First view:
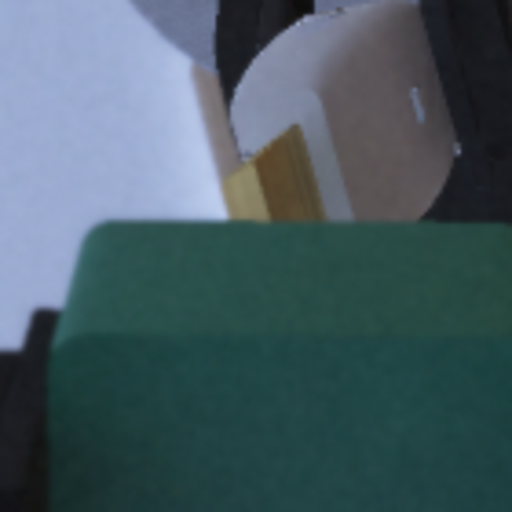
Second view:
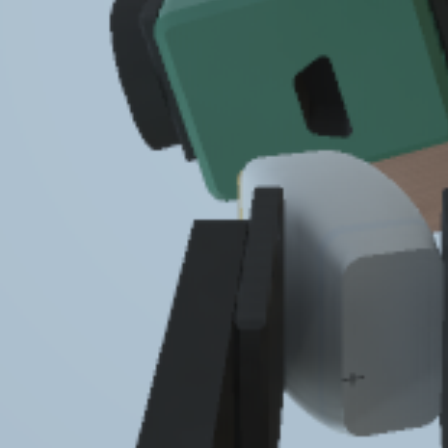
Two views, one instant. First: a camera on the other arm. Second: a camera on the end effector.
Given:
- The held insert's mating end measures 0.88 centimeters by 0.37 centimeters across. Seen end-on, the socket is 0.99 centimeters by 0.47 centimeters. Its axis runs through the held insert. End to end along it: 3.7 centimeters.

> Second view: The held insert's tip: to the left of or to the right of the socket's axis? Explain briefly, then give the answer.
Tip at (255, 200), socket at (320, 100)
Gap along the axis ≈ 27.7 mm
Pushed straight in, it lands at (271, 100)
Its miss has a component of 49.4 px to the left
Scale that way ≈ 9.16 px/mm
Offset = 49.4 / 9.16 = 5.4 mm
Answer: left
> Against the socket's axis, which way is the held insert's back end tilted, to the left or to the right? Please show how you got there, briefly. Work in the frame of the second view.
Tip at (255, 200)
30 mm back along its center line: (363, 311)
If it were straight, that would be at (233, 351)
The difference has a component of 125.2 px to the right
At about 12.6 px/mm, that's 125.2 / 12.6 = 9.9 mm
Its back end leans asin(9.9 / 30) = 19° that way, so its tip points to the left
Answer: right
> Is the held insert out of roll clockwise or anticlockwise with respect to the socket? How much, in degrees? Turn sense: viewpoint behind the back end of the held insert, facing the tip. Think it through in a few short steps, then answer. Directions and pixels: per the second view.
Across its tip, its midline runs from (237, 203) to (274, 198)
Matched to the socket, that would run from (238, 208) to (273, 193)
So it's rolled about 17° clockwise
Answer: clockwise, 17°
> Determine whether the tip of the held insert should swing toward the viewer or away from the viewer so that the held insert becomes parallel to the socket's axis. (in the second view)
toward
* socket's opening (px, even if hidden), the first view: (315, 344)
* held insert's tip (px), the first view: (248, 217)
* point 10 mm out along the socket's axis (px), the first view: (315, 286)
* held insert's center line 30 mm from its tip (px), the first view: (375, 102)
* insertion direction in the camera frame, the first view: [0.01, 0.26, -0.96]
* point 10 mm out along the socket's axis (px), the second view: (318, 133)
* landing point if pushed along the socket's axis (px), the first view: (236, 365)
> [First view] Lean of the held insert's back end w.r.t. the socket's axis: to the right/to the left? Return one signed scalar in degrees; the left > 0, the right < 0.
-21
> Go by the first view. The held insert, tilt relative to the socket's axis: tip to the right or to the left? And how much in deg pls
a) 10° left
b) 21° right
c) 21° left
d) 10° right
c
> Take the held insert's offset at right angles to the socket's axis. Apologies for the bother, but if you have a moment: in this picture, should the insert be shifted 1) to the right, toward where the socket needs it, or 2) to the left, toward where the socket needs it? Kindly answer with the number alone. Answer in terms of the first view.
1
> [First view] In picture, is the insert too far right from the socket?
No
